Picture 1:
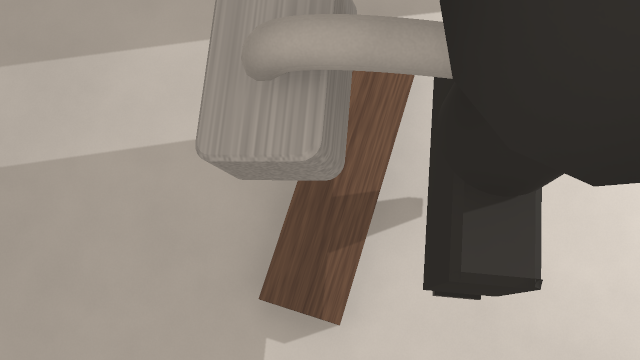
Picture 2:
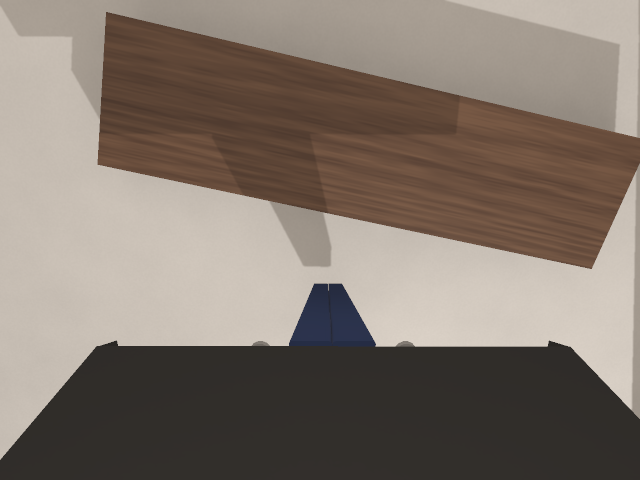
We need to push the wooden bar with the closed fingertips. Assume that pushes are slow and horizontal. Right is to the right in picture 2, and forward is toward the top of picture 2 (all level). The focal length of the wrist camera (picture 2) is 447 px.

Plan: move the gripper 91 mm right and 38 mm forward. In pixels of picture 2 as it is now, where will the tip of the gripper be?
[602, 188]

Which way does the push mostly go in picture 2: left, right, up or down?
right

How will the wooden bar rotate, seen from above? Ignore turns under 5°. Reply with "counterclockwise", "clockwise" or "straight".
counterclockwise

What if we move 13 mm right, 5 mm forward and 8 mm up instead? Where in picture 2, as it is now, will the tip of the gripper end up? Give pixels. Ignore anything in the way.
[365, 288]

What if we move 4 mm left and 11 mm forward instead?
[316, 265]
